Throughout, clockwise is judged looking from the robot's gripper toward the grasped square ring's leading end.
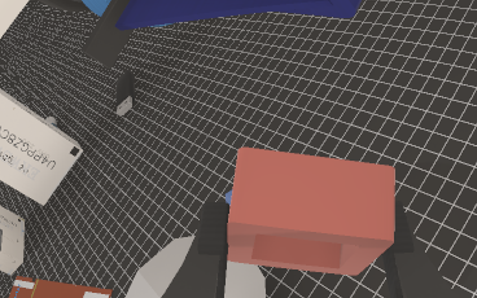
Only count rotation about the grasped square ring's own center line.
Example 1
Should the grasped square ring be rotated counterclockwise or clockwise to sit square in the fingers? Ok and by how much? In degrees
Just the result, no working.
Counterclockwise, 5°
